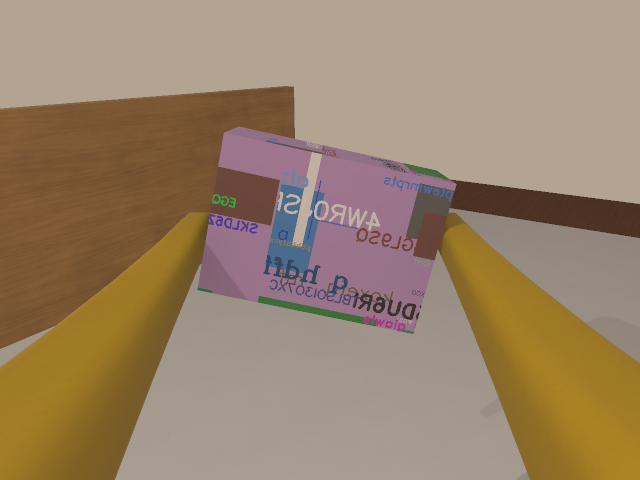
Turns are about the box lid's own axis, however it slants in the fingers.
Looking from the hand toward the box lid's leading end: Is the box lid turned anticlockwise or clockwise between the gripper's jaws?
clockwise
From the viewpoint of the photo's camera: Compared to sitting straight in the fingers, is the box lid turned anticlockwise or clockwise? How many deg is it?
12° clockwise
